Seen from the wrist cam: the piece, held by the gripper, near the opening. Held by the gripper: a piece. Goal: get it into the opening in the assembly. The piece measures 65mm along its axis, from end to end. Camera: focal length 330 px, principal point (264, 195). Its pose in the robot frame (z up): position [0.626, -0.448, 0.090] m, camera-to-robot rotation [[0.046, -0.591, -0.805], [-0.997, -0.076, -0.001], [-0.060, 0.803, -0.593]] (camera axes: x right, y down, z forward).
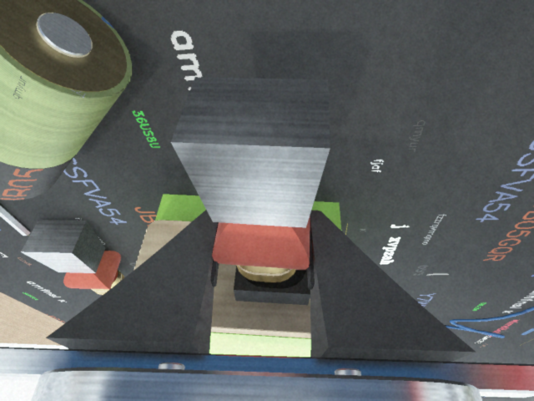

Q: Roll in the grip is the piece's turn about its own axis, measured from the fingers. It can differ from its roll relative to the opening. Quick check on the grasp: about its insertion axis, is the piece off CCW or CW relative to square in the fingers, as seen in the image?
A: CW
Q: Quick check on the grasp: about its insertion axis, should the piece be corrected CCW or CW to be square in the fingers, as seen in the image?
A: CCW
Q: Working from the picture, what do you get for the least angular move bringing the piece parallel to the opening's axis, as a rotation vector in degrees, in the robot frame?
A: [0, 0, -2]
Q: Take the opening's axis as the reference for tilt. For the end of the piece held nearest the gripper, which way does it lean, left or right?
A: left
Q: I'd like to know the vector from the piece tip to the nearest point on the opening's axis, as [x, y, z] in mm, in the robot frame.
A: [0.1, -2.3, 0.2]
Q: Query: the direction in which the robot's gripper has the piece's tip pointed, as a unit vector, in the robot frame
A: [-1.00, -0.09, 0.00]
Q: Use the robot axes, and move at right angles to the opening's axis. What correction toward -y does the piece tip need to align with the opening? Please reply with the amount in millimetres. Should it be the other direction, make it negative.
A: 2
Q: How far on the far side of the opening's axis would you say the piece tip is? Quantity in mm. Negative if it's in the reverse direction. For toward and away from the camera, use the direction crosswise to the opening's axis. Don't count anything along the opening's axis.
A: 0
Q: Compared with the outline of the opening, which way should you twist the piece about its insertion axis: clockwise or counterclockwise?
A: Twist it counterclockwise.
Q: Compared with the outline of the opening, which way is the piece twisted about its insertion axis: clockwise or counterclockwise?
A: It's twisted clockwise.
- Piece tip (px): (267, 260)
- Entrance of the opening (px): (273, 263)
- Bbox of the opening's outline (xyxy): [240, 241, 306, 288]
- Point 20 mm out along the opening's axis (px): (274, 235)
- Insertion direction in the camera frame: [0.00, 0.59, 0.80]
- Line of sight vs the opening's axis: 25 degrees
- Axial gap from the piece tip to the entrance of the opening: 2 mm
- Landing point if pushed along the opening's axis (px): (267, 263)
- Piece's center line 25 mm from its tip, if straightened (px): (267, 222)
